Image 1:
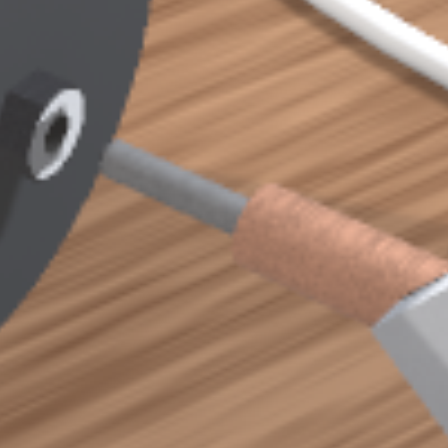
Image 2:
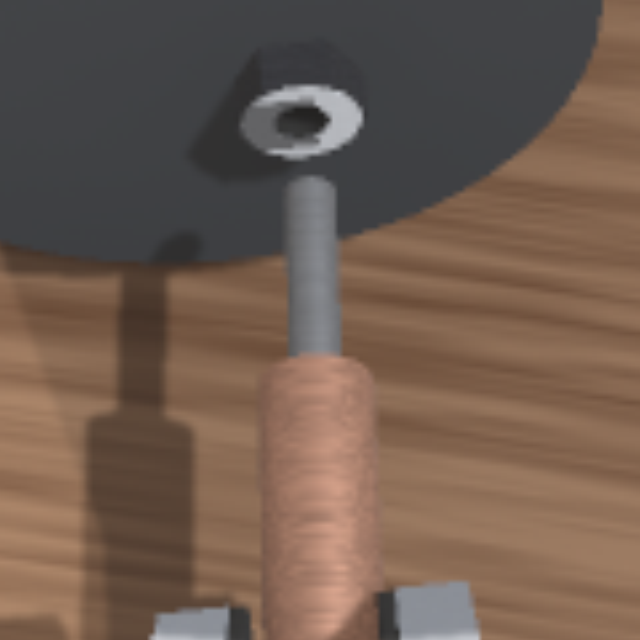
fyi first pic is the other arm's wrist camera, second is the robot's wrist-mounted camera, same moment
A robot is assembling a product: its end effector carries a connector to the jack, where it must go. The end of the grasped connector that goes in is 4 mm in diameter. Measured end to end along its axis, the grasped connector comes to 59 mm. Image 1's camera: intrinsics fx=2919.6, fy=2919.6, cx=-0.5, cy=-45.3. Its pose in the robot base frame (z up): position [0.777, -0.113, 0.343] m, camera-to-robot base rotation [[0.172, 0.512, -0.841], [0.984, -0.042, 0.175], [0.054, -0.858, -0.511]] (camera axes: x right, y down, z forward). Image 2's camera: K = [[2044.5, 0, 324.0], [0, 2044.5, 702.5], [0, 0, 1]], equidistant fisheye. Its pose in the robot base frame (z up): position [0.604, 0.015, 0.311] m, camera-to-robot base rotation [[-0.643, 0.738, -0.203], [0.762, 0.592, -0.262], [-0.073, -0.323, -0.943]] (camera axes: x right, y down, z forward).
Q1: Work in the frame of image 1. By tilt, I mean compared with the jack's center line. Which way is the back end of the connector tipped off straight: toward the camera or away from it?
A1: The back end is tipped toward the camera.
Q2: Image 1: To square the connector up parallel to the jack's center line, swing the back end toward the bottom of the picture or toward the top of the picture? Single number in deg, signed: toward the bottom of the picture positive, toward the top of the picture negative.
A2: -1
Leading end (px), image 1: (107, 156)
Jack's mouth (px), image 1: (56, 133)
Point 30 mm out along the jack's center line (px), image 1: (313, 245)
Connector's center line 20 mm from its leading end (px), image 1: (274, 232)
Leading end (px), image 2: (309, 185)
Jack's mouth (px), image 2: (301, 121)
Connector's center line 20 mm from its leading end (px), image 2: (316, 406)
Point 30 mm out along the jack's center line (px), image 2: (335, 453)
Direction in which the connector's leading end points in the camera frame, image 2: [-0.03, -0.94, 0.35]
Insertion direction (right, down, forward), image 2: [-0.09, -0.94, 0.33]
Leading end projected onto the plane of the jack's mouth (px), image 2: (303, 122)
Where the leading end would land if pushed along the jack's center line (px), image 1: (57, 134)
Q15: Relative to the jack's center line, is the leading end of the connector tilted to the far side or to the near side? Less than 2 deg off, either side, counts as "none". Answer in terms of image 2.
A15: none
